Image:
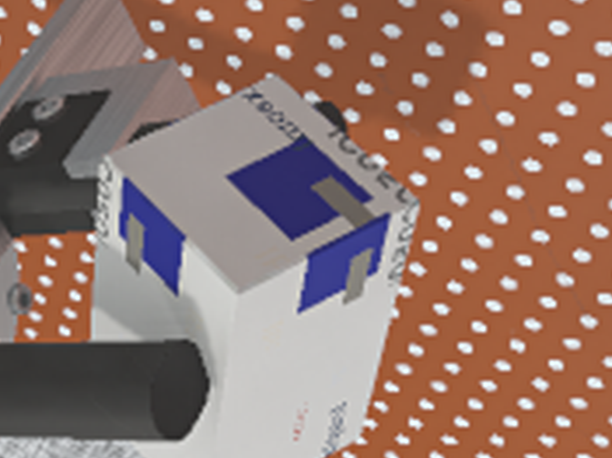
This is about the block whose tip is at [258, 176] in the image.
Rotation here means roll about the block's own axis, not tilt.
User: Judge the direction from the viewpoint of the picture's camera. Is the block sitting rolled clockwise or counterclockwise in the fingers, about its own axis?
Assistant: Clockwise
